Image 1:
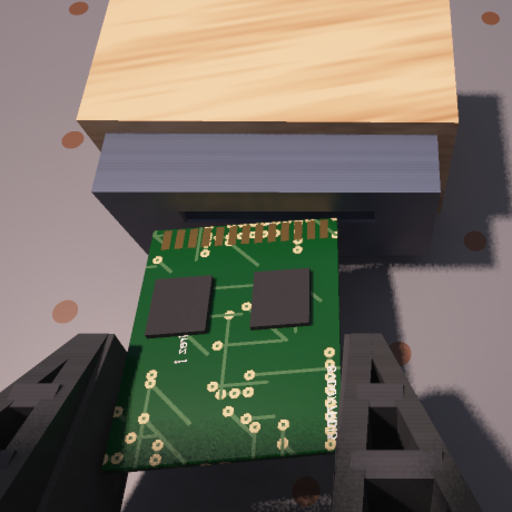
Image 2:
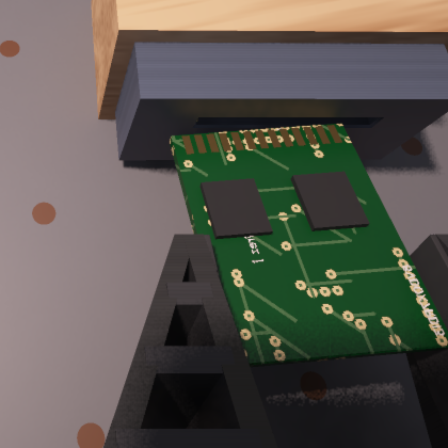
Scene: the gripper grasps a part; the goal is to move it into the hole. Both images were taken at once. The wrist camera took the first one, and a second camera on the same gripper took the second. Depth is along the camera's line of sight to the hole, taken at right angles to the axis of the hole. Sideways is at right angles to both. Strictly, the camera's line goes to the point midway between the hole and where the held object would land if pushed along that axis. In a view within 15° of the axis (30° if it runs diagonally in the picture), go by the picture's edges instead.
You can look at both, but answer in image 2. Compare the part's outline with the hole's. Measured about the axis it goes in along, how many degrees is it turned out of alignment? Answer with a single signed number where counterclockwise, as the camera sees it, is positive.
+2 degrees

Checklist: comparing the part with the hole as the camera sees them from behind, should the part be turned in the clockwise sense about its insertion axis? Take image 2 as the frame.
Yes

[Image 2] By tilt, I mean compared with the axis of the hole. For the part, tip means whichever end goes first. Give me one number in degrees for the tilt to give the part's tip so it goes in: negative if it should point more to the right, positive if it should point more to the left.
-8°

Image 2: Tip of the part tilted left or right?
Left

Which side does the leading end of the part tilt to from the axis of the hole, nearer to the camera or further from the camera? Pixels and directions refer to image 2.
Further

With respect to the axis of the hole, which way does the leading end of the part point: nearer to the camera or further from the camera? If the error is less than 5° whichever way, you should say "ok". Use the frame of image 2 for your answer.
Further

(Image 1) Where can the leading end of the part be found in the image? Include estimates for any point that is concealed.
[247, 226]

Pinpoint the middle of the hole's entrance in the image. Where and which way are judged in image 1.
[280, 217]

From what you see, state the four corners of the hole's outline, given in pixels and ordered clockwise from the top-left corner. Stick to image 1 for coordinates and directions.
[181, 212], [374, 212], [374, 221], [187, 221]

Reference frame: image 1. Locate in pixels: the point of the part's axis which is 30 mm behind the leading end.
[229, 412]

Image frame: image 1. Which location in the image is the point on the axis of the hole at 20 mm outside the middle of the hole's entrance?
[270, 340]

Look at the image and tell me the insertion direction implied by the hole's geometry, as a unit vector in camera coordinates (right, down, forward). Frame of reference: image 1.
[-0.02, -0.91, 0.42]

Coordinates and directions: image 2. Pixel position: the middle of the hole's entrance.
[287, 122]

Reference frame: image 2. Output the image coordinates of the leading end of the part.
[255, 131]

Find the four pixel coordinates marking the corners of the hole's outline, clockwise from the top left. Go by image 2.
[200, 118], [380, 118], [370, 126], [195, 126]

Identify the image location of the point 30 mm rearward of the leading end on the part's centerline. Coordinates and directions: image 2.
[324, 310]

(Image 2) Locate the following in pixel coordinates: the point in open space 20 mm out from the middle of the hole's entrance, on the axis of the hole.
[314, 241]

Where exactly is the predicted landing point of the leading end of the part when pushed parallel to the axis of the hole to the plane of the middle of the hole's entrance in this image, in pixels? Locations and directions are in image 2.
[253, 125]

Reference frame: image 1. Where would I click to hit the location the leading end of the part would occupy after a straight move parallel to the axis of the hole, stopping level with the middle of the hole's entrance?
[247, 219]

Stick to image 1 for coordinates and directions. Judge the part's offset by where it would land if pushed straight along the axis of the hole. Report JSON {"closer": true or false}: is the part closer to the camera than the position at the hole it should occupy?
{"closer": false}

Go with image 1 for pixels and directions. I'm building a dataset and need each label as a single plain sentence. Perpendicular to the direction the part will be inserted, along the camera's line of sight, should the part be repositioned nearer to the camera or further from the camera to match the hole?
It should be repositioned nearer to the camera.
